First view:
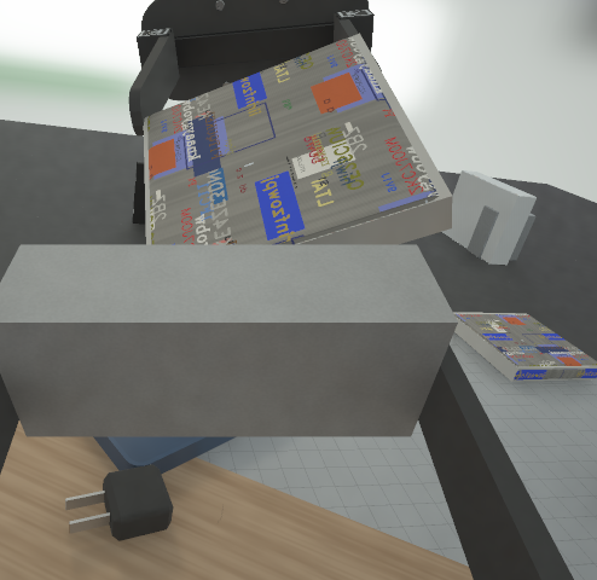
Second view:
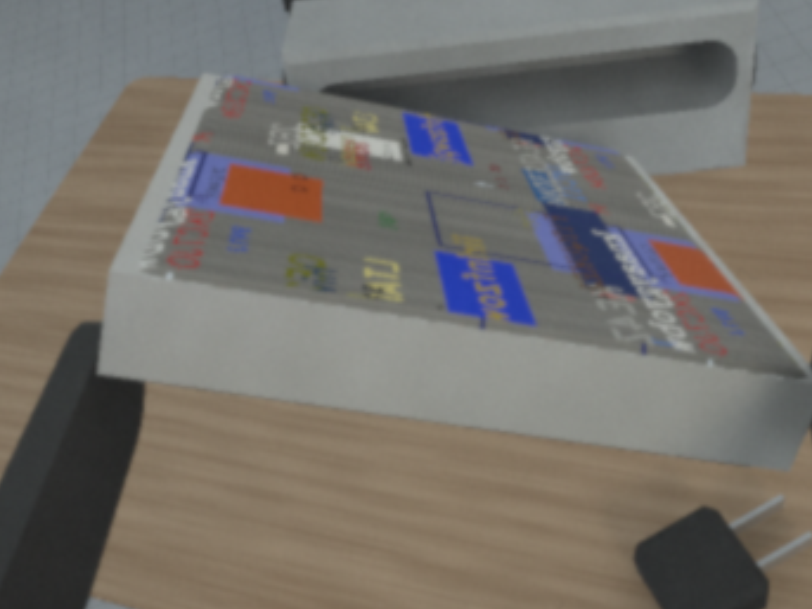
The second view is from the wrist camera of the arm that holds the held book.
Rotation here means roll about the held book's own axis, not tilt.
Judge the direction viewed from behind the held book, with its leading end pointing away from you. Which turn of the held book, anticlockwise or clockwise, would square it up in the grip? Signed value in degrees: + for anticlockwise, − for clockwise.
14
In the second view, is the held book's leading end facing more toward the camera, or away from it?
away
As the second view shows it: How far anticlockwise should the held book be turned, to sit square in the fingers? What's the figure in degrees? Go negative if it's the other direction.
14
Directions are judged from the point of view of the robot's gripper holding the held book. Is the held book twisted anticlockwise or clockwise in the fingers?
clockwise
